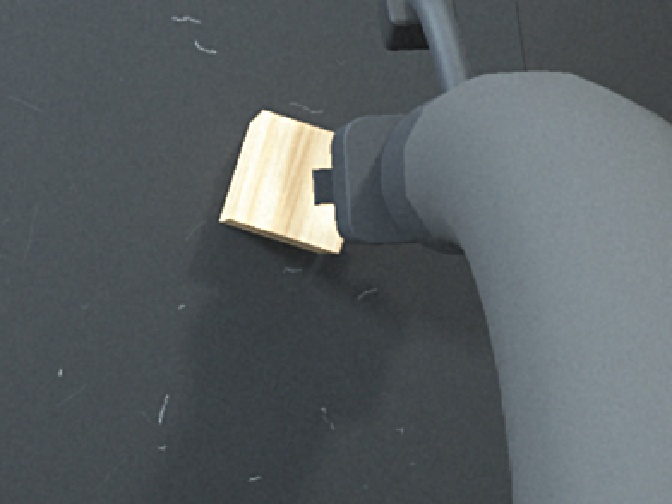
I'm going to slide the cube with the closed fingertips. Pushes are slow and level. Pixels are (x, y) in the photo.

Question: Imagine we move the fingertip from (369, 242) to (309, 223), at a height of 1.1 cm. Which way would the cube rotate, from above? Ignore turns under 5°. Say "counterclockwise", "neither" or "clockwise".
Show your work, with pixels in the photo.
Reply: In the photo, it goes mostly left.
The center of mass is at (292, 185). Projected to the push's height, it's at (287, 187).
The push's line passes below the center of mass.
Pushing left, below the center of mass, turns it clockwise.
Answer: clockwise
